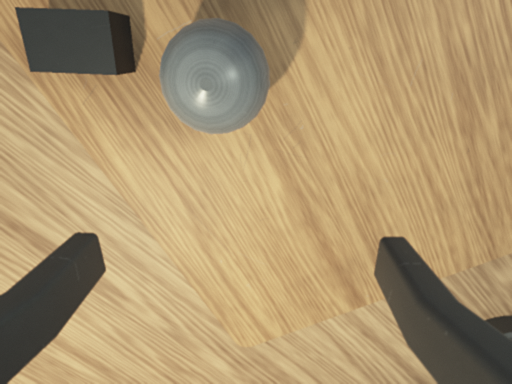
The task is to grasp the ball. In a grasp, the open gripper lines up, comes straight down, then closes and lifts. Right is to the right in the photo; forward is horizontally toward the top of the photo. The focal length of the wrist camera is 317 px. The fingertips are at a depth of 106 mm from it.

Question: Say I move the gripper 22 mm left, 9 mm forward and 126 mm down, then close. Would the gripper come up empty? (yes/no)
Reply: yes
